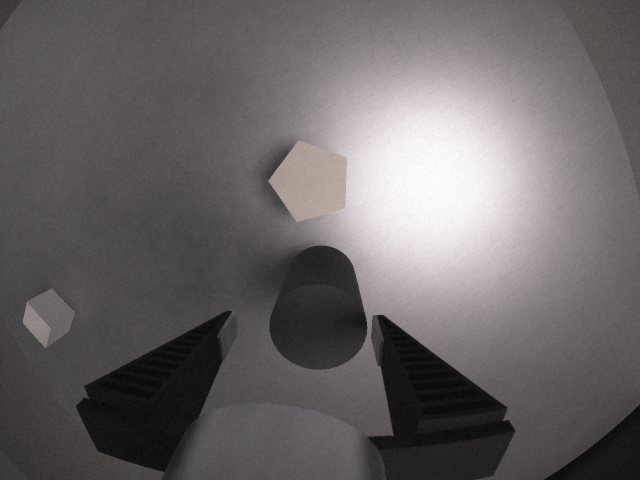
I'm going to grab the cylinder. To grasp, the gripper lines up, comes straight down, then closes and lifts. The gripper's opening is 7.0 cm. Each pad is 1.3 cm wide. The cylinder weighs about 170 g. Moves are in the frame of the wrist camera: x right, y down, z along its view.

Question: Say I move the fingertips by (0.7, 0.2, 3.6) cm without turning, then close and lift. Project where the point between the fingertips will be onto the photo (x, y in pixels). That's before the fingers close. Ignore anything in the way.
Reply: (317, 314)

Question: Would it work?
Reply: Yes
